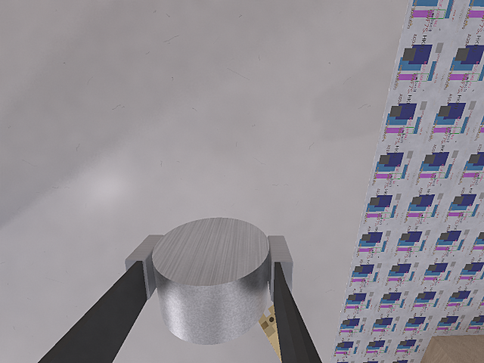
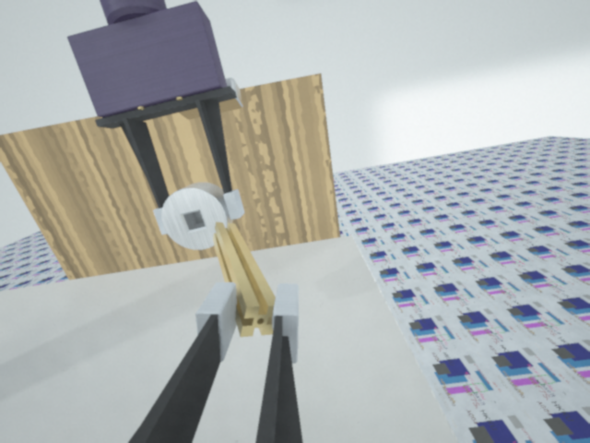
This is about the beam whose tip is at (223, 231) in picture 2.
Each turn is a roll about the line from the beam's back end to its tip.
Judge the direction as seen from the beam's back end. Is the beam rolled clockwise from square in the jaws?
yes

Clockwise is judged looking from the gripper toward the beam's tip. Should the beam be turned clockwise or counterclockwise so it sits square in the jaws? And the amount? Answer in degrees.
counterclockwise, 14°

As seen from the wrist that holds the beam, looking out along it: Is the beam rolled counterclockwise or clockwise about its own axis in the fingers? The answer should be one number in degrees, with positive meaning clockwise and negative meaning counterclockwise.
14

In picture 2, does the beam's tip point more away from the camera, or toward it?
away

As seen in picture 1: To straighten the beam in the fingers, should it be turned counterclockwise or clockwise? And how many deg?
clockwise, 14°
